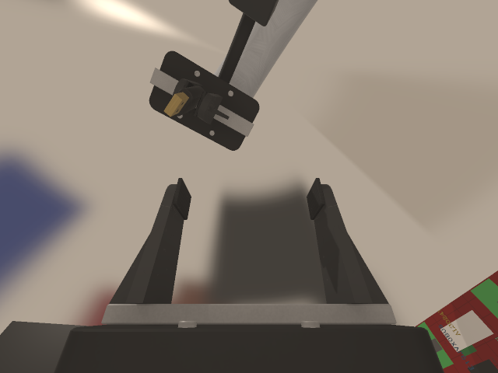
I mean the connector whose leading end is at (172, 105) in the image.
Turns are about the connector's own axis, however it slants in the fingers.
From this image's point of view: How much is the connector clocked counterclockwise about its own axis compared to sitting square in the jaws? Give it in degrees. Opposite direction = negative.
-14

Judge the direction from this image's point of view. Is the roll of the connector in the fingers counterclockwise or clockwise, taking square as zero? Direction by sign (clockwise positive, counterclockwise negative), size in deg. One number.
14

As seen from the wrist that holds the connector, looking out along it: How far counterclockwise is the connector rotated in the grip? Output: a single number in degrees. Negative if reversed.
14

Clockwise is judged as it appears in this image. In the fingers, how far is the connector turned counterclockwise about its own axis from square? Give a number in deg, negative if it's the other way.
-14
